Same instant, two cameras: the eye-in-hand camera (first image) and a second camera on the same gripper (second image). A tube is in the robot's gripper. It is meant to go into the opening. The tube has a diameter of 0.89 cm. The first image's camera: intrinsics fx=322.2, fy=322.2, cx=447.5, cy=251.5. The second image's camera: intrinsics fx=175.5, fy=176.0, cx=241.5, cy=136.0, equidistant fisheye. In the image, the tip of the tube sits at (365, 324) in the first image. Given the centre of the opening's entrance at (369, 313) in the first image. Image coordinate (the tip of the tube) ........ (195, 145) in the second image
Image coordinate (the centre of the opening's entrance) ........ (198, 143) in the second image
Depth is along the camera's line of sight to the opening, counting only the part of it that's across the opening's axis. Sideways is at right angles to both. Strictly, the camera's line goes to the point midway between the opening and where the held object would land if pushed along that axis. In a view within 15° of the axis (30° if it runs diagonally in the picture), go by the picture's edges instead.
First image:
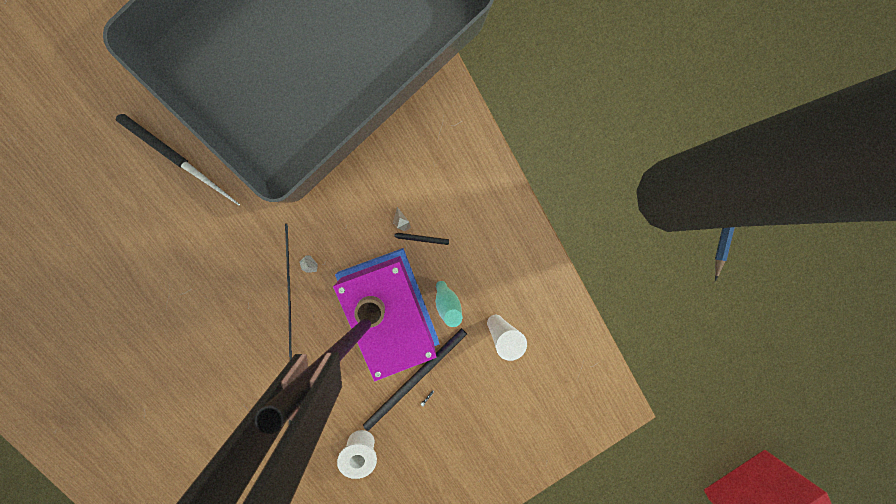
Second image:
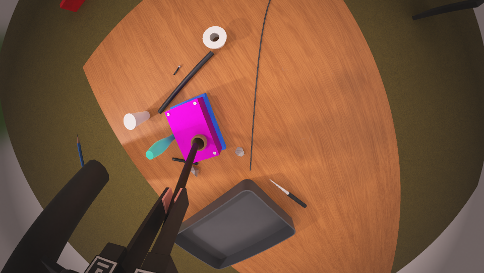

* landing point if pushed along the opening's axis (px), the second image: (198, 141)
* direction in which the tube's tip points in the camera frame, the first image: [-0.04, 0.01, 1.00]
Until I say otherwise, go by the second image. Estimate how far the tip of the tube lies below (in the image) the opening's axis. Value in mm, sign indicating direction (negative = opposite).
-3
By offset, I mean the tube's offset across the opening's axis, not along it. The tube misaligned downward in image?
No
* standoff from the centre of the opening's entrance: 17 mm
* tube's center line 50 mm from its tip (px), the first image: (346, 342)
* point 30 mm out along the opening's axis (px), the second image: (192, 151)
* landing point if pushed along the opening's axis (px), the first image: (368, 316)
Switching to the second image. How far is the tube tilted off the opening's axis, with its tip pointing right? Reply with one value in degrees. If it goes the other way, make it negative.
-4
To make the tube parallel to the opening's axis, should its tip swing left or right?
right
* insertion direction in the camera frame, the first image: [-0.12, -0.15, 0.98]
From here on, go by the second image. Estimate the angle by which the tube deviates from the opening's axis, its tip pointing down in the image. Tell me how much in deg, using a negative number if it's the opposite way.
-9
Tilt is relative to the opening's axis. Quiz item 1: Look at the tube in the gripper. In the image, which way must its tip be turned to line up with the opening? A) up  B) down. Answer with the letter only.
B
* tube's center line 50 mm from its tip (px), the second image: (187, 167)
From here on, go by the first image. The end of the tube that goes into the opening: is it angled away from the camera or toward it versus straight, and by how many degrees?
Away from the camera, 7°
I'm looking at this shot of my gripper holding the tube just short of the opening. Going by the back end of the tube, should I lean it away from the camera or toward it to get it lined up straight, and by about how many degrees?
Away from the camera, 7°
